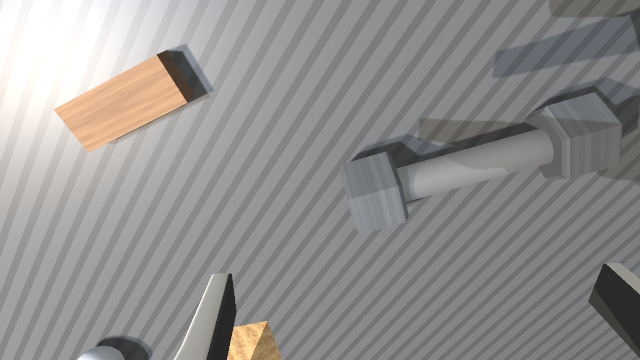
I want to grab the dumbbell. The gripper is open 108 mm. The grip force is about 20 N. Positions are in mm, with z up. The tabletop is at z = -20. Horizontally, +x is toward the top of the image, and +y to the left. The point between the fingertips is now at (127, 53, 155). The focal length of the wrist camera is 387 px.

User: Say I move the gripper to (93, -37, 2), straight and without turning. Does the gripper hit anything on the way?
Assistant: Yes
